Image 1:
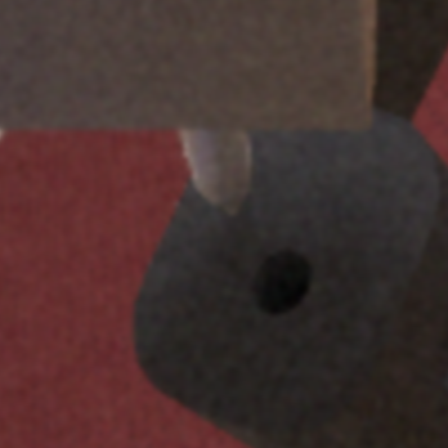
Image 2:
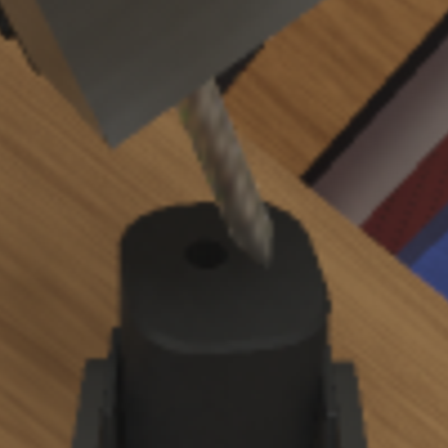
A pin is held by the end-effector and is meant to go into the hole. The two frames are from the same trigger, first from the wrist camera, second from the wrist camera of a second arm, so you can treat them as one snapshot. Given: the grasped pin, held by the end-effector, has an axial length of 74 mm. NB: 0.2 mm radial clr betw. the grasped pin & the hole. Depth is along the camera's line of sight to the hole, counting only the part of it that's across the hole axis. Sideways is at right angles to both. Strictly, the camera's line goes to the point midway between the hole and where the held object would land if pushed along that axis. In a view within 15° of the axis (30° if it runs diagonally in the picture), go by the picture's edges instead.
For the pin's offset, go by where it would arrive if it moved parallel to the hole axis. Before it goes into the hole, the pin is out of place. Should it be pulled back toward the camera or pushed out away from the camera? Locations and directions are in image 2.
Pushed out

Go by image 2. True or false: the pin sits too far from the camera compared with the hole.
False

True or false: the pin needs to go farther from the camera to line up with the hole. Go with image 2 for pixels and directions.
True

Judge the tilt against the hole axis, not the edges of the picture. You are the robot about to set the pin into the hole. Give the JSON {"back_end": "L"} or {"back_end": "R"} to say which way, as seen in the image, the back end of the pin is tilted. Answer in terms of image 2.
{"back_end": "L"}

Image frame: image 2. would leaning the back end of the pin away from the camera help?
yes

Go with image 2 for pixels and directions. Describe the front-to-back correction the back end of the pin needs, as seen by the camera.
Leaning away from the camera

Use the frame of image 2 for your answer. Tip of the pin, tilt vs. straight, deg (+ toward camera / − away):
-13°

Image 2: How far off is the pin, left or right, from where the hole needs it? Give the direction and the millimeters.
7.0 mm right

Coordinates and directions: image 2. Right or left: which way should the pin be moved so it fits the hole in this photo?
left
